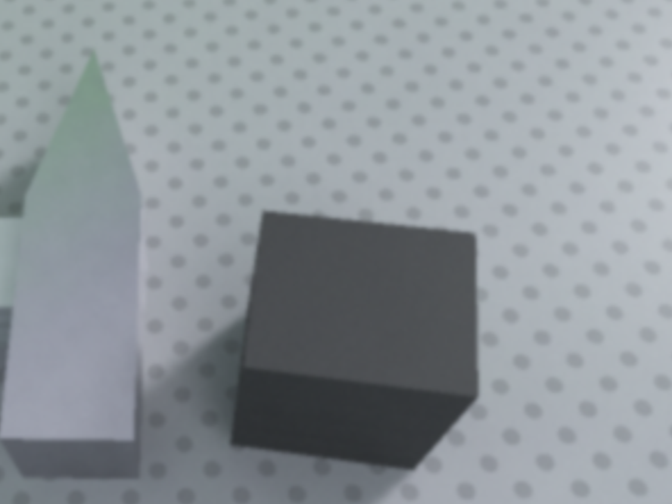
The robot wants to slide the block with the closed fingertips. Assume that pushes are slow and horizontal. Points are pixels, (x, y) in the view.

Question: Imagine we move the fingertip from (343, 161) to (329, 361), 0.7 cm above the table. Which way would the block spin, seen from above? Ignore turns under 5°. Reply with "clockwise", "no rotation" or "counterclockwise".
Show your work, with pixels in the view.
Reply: In the view, it goes mostly down.
The center of mass is at (342, 348). Projected to the push's height, it's at (330, 377).
The push's line passes through the center of mass.
Pushing down, through the center of mass, slides it with almost no turn.
Answer: no rotation
